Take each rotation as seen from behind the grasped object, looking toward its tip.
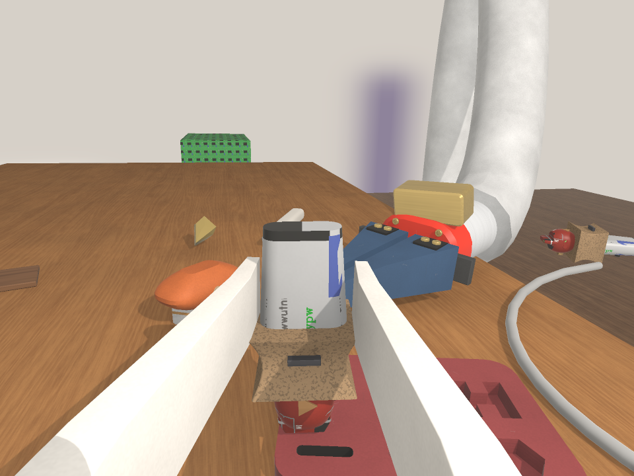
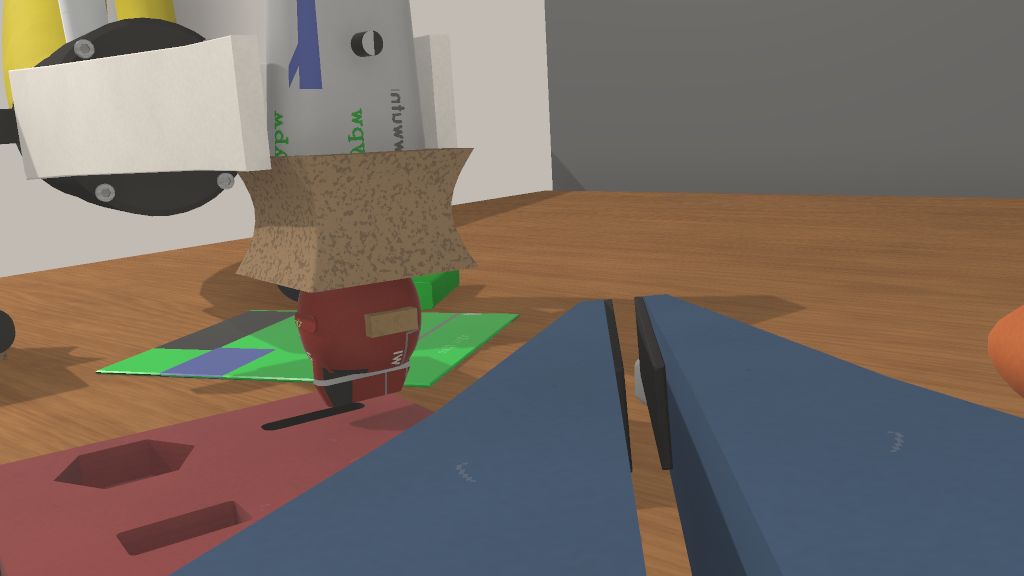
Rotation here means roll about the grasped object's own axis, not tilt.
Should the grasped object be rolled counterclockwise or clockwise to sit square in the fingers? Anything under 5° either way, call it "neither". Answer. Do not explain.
neither
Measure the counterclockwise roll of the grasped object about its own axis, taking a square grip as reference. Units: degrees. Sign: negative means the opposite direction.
3.8
